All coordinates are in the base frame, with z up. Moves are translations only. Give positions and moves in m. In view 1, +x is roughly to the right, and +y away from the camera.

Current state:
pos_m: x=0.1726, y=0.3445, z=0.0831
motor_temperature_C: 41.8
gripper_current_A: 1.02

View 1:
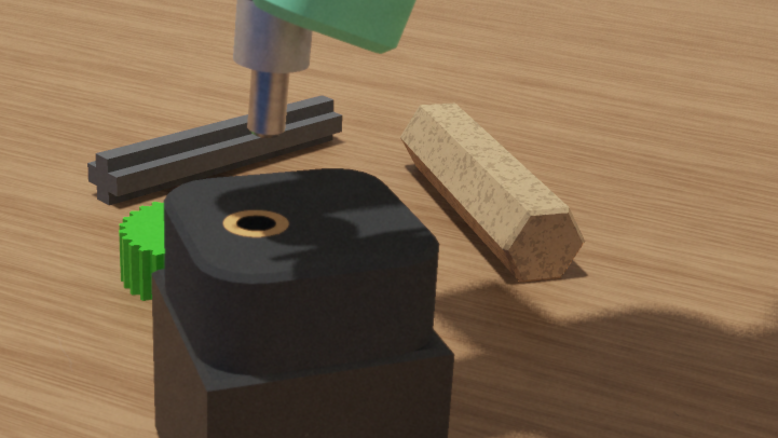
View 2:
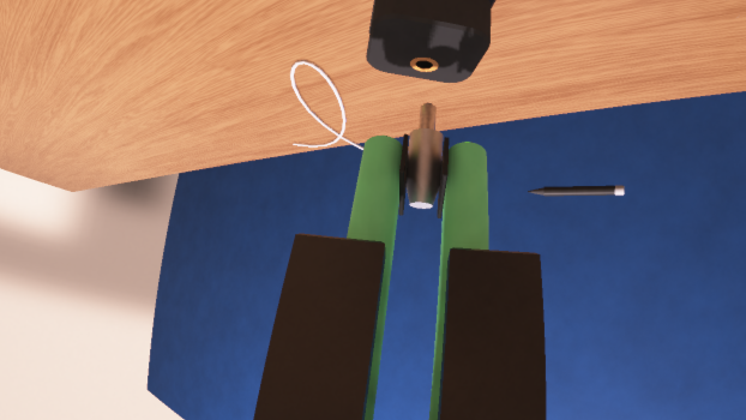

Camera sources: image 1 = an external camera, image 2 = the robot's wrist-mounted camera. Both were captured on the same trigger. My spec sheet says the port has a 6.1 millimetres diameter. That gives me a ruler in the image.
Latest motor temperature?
41.8 C
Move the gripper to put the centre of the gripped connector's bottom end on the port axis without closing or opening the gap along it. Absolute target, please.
x=0.1712, y=0.3469, z=0.0831
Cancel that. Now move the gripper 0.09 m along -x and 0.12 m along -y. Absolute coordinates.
x=0.0826, y=0.2245, z=0.0831
